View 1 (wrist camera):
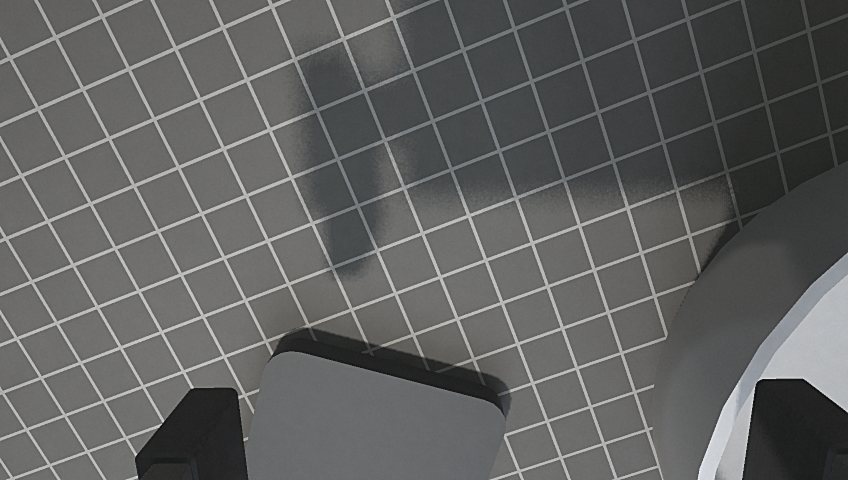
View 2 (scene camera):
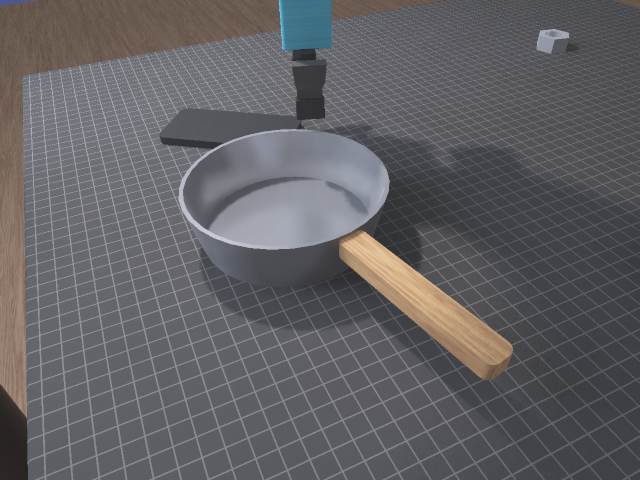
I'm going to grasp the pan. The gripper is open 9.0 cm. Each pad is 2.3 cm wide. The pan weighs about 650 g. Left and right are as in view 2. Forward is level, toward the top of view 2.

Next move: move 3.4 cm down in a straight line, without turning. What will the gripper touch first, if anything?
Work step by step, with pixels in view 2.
Path of the gripper's tip: (307, 94) to (308, 125)
Height above the table: 6.2 cm to 2.7 cm
After 1.3 cm, a finger hits the pan at (297, 129).
Answer: The pan
